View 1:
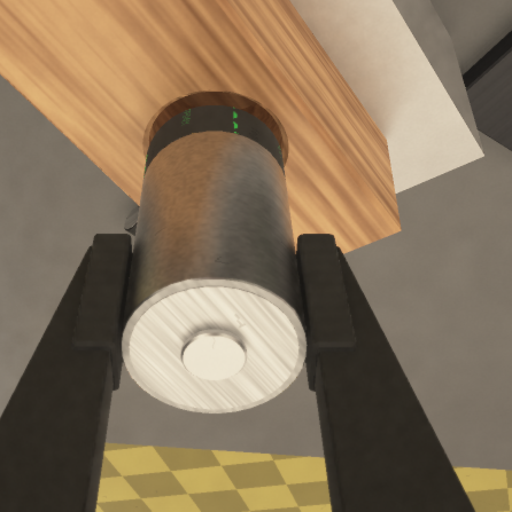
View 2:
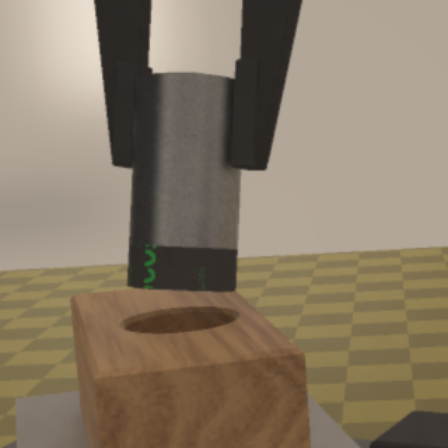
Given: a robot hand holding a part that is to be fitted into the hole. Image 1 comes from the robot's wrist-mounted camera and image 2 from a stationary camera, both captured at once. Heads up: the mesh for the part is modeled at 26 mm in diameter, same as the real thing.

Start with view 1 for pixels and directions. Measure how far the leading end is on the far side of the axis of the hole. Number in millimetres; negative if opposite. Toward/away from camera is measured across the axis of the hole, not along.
-1.8
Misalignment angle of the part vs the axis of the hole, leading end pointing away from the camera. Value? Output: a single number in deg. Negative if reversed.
11
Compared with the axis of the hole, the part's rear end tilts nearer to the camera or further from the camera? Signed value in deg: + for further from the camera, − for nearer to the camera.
-11
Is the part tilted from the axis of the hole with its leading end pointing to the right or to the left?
Left
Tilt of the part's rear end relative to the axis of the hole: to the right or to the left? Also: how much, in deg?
Right, 2°
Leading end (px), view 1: (214, 166)
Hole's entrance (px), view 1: (215, 149)
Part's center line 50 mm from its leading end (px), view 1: (214, 351)
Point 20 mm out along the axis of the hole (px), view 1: (210, 222)
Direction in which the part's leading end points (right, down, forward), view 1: [0.01, -0.59, 0.81]
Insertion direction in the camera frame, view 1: [0.05, -0.73, 0.68]
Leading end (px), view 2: (181, 289)
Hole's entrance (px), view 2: (180, 319)
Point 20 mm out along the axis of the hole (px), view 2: (173, 236)
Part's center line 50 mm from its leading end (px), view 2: (190, 80)
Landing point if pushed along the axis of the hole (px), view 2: (183, 317)
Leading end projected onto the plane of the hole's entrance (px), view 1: (216, 142)
